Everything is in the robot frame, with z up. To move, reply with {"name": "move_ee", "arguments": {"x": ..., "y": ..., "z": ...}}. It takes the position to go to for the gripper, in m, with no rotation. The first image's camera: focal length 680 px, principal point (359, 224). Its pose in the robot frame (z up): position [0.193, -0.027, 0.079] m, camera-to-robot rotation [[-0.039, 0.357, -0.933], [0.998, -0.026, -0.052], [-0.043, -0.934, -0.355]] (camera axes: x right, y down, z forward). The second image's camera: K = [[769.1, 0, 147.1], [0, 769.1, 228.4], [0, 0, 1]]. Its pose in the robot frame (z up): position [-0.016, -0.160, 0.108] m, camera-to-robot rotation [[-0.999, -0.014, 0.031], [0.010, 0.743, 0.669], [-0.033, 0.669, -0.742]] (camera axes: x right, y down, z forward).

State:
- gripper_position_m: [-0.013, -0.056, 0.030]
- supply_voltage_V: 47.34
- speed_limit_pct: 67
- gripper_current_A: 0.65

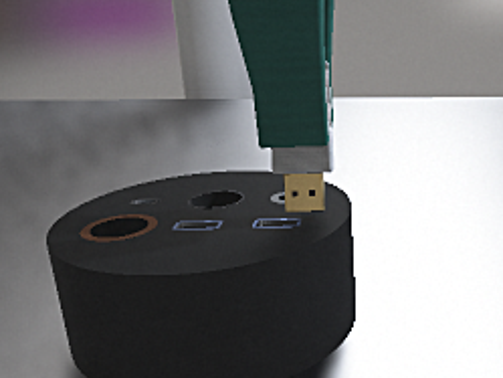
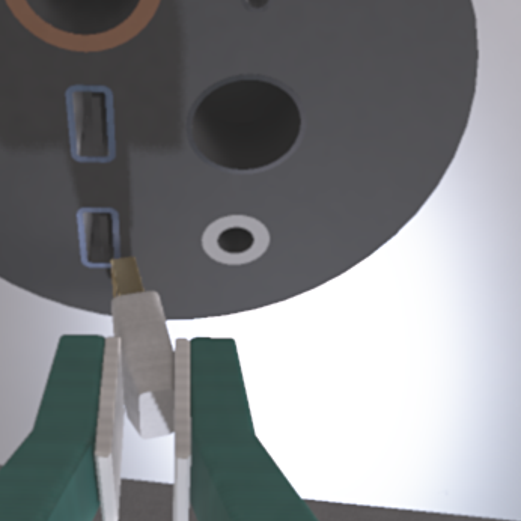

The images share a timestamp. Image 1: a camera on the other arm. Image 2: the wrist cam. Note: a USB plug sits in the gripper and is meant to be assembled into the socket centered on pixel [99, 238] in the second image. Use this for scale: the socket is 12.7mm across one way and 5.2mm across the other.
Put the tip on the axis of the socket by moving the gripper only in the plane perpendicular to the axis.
{"name": "move_ee", "arguments": {"x": -0.009, "y": -0.065, "z": 0.030}}

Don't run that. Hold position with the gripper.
{"name": "move_ee", "arguments": {"x": -0.013, "y": -0.056, "z": 0.030}}
